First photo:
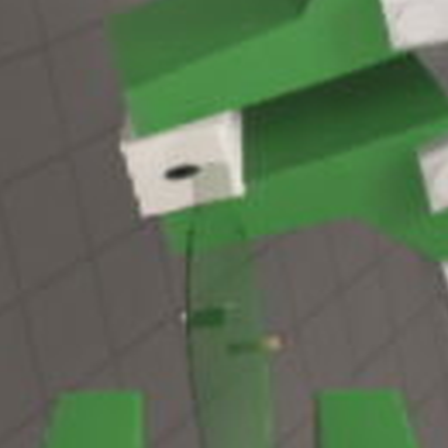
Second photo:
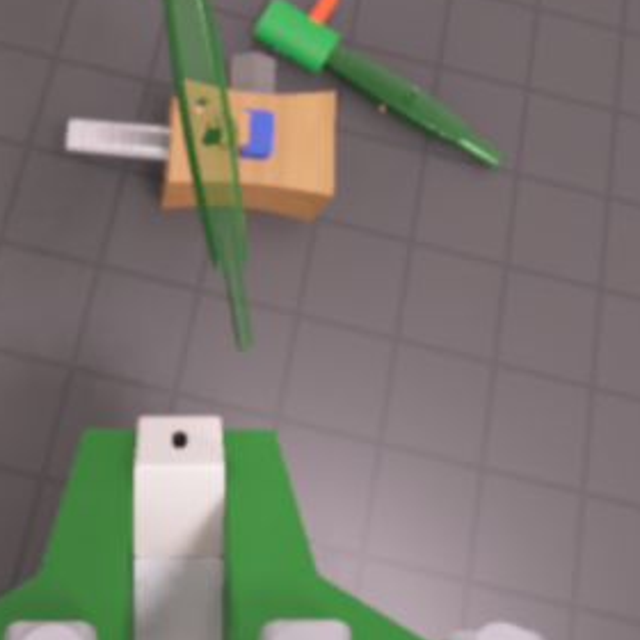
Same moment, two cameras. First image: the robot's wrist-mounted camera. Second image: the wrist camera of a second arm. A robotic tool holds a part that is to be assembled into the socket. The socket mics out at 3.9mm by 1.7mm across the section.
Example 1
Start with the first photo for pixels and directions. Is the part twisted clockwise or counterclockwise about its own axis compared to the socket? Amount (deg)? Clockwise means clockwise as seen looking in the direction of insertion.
8° clockwise
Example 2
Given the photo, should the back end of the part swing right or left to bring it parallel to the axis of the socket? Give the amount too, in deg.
4° left
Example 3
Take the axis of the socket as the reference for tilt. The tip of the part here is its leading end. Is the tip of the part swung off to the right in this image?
No.
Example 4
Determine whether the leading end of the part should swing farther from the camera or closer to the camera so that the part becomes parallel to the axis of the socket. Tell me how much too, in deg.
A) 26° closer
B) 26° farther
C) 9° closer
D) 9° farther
D
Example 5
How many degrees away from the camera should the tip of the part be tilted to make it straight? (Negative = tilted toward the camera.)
9°
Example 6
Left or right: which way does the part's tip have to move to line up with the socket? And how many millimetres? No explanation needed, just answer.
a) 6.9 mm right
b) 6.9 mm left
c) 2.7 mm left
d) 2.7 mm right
c
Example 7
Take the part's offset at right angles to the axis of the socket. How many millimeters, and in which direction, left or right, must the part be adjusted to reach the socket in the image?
2.7 mm, left
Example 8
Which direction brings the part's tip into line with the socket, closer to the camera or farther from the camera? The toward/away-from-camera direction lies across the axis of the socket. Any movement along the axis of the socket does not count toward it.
farther
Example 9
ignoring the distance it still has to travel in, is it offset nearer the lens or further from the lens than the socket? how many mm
nearer the lens, 7.0 mm
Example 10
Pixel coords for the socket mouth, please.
x=181, y=172
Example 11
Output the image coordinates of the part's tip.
x=210, y=168
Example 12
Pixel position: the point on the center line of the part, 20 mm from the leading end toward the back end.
x=224, y=320
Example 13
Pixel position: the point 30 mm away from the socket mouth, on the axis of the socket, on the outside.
x=172, y=347
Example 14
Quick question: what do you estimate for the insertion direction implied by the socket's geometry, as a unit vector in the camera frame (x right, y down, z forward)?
[-0.01, -0.34, 0.94]
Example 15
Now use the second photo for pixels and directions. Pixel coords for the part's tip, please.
x=244, y=344
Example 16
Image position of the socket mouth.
x=179, y=439
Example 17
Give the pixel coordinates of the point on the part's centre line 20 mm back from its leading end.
x=209, y=135
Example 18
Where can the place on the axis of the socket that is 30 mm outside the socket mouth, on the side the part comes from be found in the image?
x=182, y=140
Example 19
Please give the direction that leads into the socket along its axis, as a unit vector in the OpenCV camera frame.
[-0.01, 0.99, 0.17]
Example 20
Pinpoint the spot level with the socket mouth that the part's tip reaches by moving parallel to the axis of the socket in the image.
x=242, y=463
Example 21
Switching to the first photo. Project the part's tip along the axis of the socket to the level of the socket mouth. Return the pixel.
x=211, y=111
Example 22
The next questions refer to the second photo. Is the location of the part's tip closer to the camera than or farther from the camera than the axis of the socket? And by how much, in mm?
4.4 mm closer
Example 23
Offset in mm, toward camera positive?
4.4 mm
